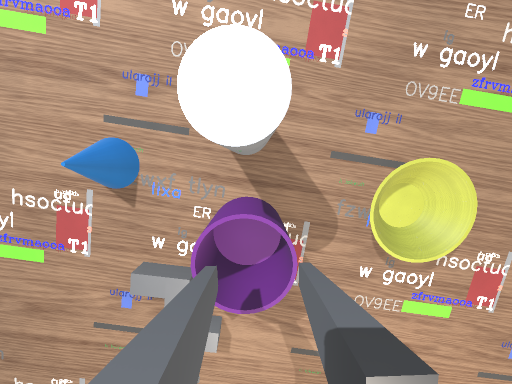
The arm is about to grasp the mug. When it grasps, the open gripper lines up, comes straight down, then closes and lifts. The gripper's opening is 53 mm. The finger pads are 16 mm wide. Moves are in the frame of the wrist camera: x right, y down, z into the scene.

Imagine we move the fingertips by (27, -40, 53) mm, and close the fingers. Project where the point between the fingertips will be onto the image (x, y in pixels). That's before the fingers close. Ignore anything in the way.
(287, 208)

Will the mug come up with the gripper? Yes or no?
No
